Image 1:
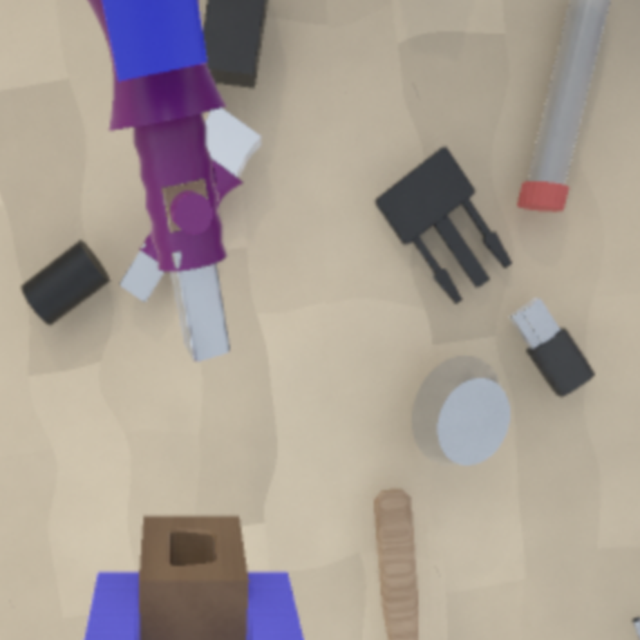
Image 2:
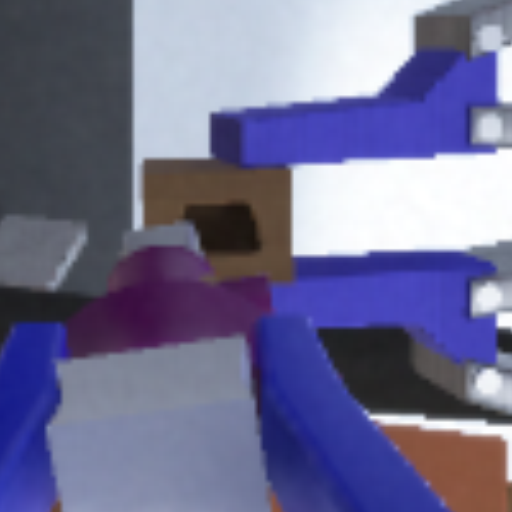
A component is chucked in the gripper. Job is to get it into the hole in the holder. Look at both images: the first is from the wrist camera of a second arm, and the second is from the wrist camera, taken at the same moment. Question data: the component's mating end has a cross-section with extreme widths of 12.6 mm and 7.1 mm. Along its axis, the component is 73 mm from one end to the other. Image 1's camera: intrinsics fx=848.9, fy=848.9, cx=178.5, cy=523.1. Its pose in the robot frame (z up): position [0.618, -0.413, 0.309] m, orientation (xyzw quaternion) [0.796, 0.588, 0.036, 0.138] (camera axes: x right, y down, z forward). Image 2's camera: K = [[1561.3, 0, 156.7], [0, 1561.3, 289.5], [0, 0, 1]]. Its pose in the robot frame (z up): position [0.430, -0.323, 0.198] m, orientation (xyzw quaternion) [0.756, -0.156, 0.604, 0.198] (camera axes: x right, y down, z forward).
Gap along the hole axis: 34.7 mm
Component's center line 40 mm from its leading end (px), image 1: (164, 103)
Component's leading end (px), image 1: (207, 349)
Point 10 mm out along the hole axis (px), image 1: (192, 497)
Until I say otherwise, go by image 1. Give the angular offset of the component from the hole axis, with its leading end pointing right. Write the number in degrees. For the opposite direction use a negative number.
+11
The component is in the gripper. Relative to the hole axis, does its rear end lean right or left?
Left
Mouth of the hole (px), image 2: (217, 229)
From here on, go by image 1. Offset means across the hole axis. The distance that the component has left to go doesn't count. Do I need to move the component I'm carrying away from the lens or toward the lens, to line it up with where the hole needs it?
I need to move it toward the lens.
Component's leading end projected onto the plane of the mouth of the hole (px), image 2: (160, 215)
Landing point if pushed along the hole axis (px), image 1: (205, 523)
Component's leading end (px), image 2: (160, 248)
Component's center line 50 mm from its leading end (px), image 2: (162, 395)
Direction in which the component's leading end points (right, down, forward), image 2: [0.00, -0.36, 0.93]
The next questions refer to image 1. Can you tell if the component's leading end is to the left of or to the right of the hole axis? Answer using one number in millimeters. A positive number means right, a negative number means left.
+2.4
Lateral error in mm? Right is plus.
2.4 mm
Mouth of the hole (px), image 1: (192, 546)
